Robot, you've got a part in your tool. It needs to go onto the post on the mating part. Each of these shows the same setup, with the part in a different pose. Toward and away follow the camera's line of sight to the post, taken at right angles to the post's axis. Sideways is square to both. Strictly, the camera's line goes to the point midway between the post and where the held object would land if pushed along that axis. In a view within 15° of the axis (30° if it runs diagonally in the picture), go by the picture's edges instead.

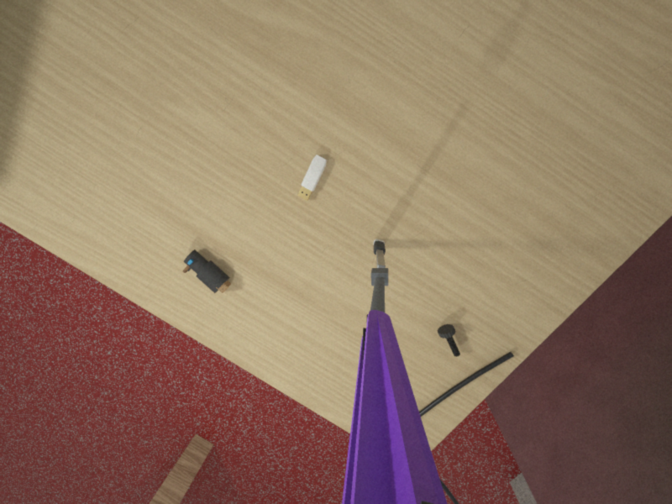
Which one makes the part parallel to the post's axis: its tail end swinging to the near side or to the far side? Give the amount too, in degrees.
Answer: 3° to the near side
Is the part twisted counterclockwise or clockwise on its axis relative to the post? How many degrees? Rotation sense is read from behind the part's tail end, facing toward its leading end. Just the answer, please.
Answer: 16° counterclockwise
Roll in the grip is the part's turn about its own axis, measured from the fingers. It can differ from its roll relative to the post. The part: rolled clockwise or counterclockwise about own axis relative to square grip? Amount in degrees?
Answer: 16° counterclockwise
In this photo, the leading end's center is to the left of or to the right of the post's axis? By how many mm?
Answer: 1.3 mm left
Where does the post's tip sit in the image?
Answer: (381, 267)
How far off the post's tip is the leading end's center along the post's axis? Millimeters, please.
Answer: Unclear at this size: about 10 to 35 mm. A closer look would help.

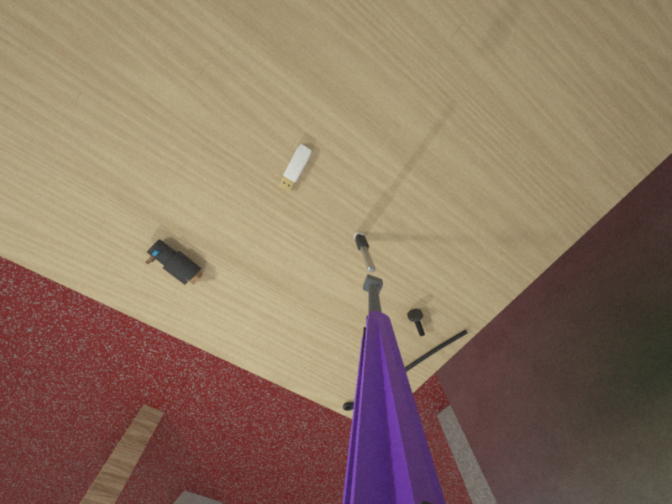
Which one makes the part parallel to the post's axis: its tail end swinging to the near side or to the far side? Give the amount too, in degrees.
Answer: 12° to the far side
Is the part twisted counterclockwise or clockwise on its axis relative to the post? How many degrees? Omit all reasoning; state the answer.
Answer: 2° clockwise
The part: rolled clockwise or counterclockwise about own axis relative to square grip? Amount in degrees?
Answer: 6° clockwise
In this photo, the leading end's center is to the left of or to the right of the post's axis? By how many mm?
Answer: 2.8 mm left
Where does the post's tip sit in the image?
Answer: (371, 270)
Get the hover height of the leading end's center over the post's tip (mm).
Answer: 22.8
